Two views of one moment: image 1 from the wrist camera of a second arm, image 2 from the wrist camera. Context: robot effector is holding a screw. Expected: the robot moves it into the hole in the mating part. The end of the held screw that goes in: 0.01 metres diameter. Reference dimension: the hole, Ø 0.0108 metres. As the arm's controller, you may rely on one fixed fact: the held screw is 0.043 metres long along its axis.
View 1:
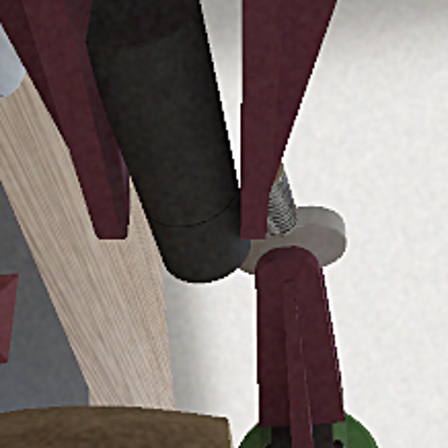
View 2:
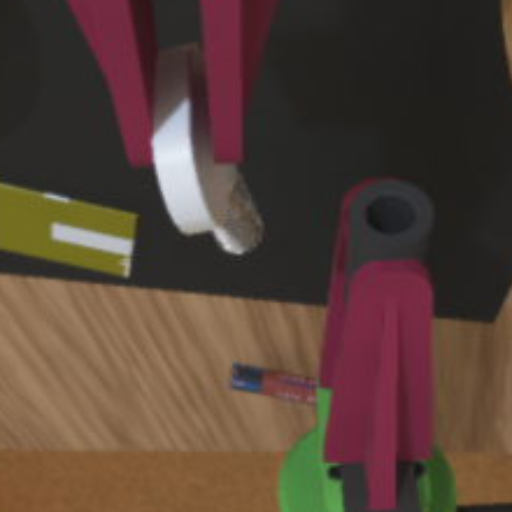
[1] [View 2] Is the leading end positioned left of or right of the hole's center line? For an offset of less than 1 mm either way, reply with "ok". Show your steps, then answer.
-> Leading end at [240, 233], hole at [390, 212]
Gap along the axis ≈ 10.8 mm
Pushed straight in, it lands at [245, 262]
Its miss has a component of 145.6 px left
Scale that way ≈ 4.59 px/mm
Offset = 145.6 / 4.59 = 31.7 mm
Final answer: Left
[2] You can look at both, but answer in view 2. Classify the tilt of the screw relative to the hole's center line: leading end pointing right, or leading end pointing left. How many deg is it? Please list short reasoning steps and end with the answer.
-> Leading end at [240, 233]
30 mm back along its center line: [195, 143]
If it were straight, that would be at [225, 127]
The difference has a component of 29.0 px left
At about 5.78 px/mm, that's 29.0 / 5.78 = 5.0 mm
Its back end leans asin(5.0 / 30) = 10° that way, so its leading end points right
Final answer: Right, 10°
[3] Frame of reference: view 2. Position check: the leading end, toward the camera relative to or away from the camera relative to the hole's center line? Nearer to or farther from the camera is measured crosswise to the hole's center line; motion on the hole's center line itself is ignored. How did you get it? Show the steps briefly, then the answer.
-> View 2: leading end at [240, 233], hole at [390, 212]
View 1: leading end at [264, 171], hole at [206, 248]
Let g be the gap along the axis, d the offset away from view 2's camera, and s the offset to the right in view 2
s ≈ -31.8 mm
In view 2 it looks -6.7 mm out along the axis: 0.62 g + 0.78 d + 0.11 s = -6.7
In view 1 it looks -12.9 mm out along the axis: 0.7 g - 0.13 d + 0.7 s = -12.9
Solving: g = 11.0 mm, d = -12.8 mm
Final answer: Toward
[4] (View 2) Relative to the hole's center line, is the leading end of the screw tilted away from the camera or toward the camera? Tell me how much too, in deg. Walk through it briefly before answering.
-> Leading end at [240, 233]
30 mm back along its center line: [195, 143]
If it were straight, that would be at [225, 127]
The difference has a component of 12.7 px toward the camera
At about 4.42 px/mm, that's 12.7 / 4.42 = 2.9 mm
Its back end leans asin(2.9 / 30) = 6° that way, so its leading end points away from the camera
Final answer: Away, 6°
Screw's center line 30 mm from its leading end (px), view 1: [287, 241]
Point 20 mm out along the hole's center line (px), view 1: [224, 309]
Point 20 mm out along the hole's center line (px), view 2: [398, 149]
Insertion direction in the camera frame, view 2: [0.10, 0.46, 0.88]
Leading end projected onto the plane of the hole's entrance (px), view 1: [257, 133]
